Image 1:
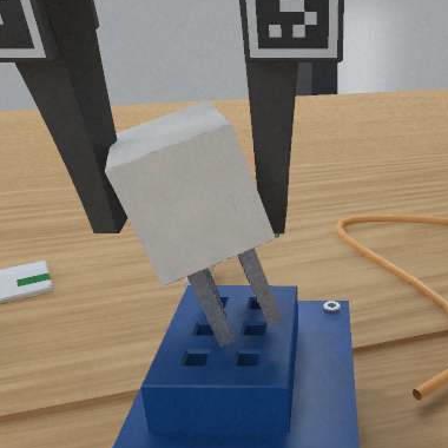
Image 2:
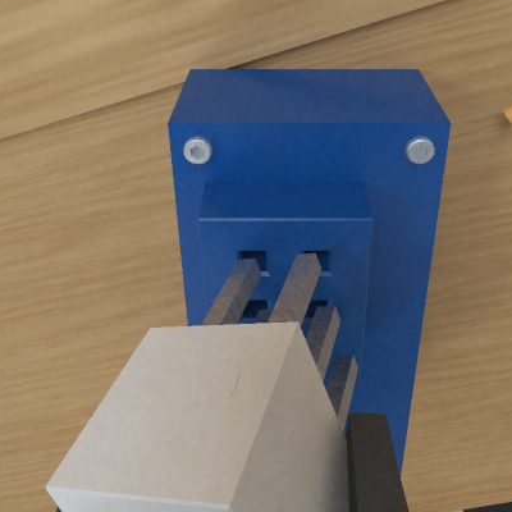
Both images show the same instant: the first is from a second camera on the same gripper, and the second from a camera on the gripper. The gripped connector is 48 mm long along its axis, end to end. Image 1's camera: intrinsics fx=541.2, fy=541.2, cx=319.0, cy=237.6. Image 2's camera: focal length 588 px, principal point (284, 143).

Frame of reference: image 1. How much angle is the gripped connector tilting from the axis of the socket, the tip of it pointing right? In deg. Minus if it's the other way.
17

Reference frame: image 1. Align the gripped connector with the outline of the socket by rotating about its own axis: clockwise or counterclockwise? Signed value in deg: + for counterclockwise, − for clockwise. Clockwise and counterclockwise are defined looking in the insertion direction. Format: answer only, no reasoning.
-19

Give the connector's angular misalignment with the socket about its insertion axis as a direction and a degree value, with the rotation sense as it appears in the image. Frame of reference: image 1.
anticlockwise 19 deg

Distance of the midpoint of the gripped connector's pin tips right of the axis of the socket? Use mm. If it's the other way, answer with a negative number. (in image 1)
3.2

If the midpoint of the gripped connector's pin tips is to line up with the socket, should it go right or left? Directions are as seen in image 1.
left

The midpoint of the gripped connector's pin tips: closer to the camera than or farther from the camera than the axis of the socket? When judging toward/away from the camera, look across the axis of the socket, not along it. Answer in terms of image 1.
farther

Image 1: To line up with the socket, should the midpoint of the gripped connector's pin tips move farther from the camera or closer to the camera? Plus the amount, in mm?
2.8 mm closer

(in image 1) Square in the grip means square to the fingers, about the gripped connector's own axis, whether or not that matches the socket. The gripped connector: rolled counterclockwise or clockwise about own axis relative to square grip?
counterclockwise
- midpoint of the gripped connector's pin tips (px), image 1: (241, 306)
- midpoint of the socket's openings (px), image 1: (230, 328)
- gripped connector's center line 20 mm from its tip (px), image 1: (212, 239)
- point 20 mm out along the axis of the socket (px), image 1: (224, 257)
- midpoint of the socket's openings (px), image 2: (285, 311)
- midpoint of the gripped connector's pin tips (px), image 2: (299, 315)
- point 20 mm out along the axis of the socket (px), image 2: (285, 396)
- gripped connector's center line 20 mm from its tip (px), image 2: (265, 403)
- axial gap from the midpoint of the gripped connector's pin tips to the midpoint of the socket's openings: 4.4 mm
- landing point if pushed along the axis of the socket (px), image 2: (298, 298)
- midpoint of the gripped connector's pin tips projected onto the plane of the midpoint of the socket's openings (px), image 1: (242, 320)
